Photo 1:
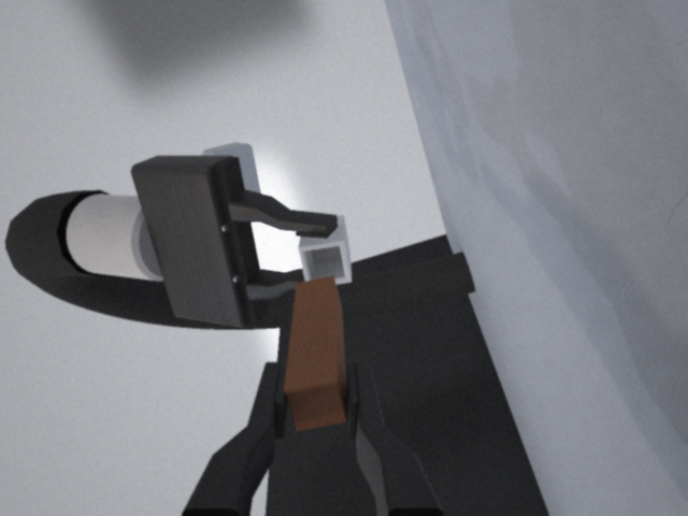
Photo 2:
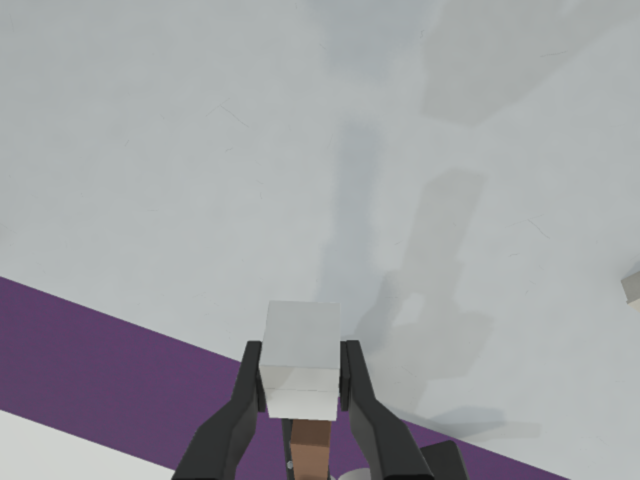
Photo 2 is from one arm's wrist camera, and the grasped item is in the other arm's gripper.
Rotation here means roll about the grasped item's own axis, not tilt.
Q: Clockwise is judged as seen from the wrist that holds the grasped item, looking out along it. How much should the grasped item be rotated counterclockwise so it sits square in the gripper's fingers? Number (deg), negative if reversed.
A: -14

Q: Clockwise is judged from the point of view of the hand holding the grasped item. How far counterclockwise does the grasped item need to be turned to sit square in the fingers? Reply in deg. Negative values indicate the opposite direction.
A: -14
